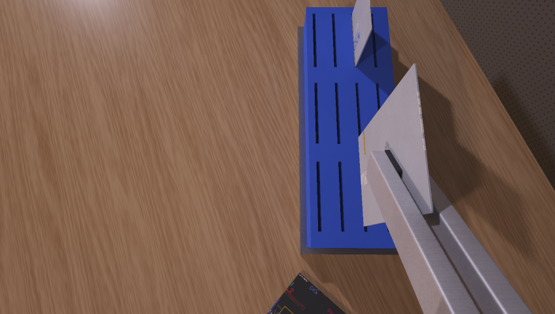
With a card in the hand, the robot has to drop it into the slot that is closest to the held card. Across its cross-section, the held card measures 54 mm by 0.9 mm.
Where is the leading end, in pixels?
(361, 180)

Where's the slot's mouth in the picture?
(341, 195)

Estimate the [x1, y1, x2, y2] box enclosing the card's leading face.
[358, 139, 364, 223]

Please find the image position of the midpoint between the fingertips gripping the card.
(388, 162)

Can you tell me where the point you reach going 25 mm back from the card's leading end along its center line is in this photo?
(373, 171)

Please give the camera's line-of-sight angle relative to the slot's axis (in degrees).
13

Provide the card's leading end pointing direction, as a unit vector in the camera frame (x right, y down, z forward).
[0.00, 0.26, 0.97]

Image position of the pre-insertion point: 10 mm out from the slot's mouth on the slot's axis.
(343, 193)

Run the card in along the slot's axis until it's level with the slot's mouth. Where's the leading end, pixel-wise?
(341, 195)

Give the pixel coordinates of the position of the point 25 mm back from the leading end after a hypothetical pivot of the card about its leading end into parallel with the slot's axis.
(373, 171)

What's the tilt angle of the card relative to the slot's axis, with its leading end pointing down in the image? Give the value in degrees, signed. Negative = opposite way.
0

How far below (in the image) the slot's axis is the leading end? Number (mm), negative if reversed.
0.0

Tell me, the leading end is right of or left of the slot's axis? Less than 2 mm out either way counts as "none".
none
